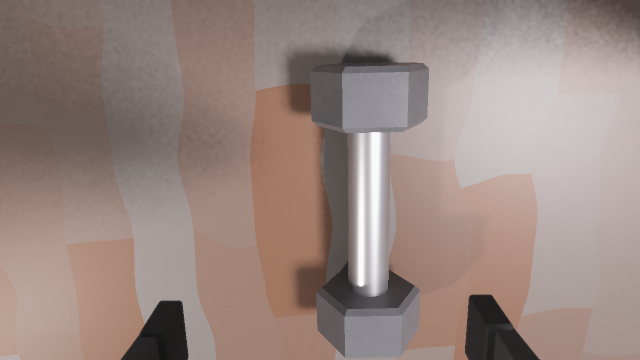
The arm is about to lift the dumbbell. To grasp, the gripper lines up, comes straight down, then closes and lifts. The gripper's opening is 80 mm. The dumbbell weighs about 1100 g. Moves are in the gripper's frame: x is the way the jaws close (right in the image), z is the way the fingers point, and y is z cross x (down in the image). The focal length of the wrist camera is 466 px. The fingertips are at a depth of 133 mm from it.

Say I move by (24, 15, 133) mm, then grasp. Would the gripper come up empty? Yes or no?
Yes

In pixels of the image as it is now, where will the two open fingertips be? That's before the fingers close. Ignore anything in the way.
(295, 216) and (435, 213)

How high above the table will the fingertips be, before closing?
35 mm

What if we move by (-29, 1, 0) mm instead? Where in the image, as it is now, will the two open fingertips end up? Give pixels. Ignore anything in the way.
(84, 335) and (363, 330)

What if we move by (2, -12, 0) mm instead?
(188, 290) and (476, 284)

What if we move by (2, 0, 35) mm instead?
(218, 271) and (441, 267)
